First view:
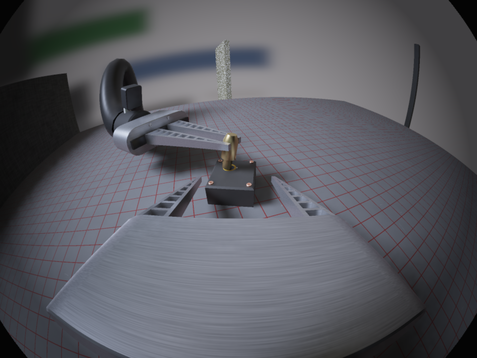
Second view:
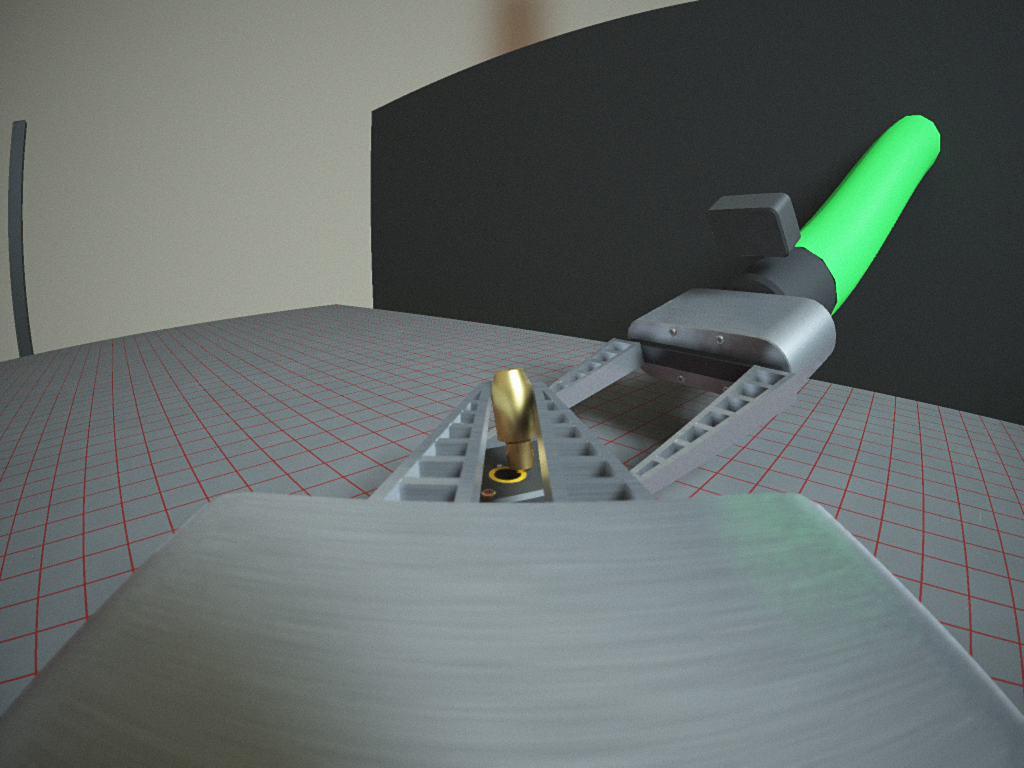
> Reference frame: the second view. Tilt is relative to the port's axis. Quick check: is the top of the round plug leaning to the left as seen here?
Yes.
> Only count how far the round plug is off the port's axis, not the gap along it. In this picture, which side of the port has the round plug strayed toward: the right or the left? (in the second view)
It has strayed toward the right.
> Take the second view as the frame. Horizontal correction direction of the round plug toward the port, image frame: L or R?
L
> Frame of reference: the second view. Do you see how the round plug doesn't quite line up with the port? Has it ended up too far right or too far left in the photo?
It's ended up too far right.
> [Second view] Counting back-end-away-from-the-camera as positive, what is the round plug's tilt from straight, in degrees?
9 degrees
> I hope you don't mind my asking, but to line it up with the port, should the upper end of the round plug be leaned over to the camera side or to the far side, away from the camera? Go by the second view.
Camera side
